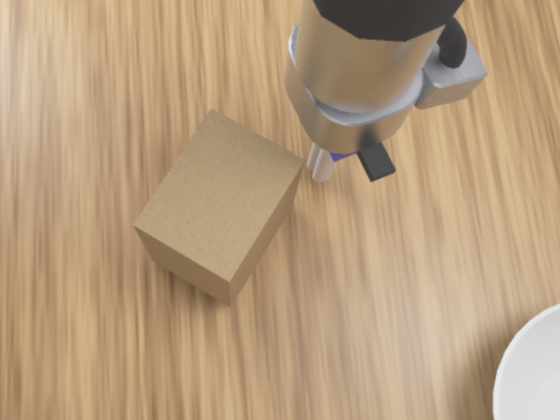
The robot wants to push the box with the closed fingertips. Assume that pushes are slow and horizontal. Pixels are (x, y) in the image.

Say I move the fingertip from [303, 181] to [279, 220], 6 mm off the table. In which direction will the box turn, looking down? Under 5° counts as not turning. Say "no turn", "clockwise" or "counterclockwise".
clockwise
